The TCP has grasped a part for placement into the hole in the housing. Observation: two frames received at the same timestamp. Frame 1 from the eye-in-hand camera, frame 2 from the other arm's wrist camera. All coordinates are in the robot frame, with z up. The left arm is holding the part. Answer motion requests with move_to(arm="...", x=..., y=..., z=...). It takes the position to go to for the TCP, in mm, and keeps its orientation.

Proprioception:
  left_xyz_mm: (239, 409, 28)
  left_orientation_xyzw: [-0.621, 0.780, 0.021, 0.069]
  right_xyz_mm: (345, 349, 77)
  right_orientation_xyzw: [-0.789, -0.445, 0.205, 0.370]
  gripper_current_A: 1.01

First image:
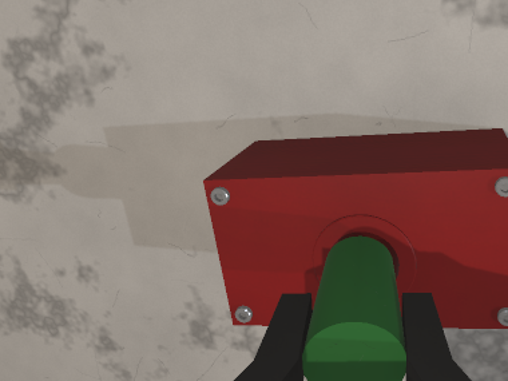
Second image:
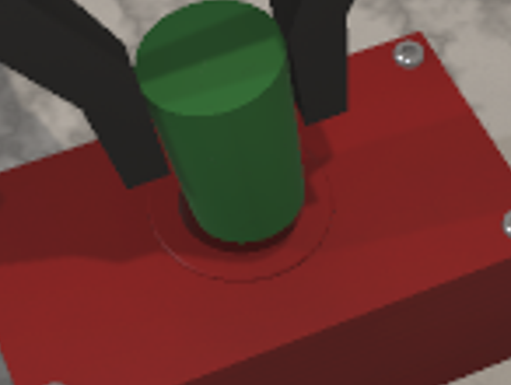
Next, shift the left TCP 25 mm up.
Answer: move_to(arm="left", x=239, y=409, z=53)

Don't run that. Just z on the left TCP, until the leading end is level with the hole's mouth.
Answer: move_to(arm="left", x=239, y=409, z=20)
